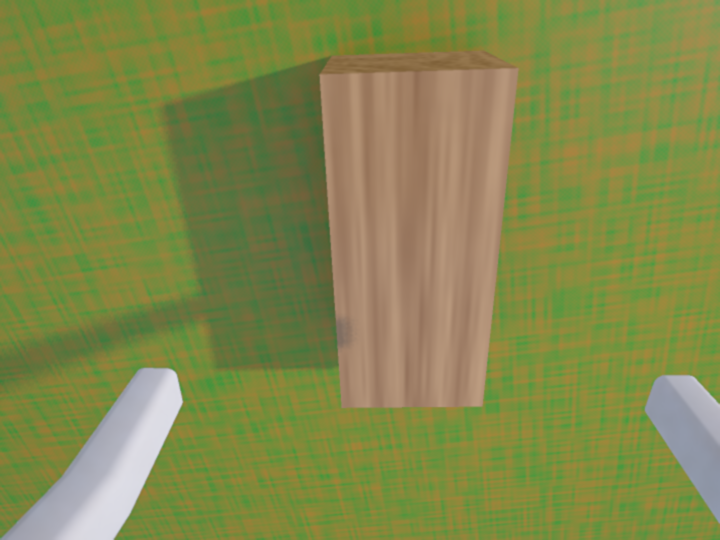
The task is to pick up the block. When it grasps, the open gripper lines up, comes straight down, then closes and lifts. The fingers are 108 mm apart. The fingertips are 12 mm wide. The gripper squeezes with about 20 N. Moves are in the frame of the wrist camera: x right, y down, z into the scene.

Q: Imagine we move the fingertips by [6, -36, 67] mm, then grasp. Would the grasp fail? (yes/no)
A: no

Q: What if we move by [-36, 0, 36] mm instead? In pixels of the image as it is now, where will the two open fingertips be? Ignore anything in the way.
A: [102, 361] and [460, 365]

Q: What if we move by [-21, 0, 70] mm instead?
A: [189, 344] and [483, 348]

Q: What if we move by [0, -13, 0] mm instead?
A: [179, 333] and [649, 339]

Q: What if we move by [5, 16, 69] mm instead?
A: [258, 388] and [555, 393]

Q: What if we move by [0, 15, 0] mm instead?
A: [179, 454] and [649, 462]

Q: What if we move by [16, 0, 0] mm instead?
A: [246, 388] and [717, 395]
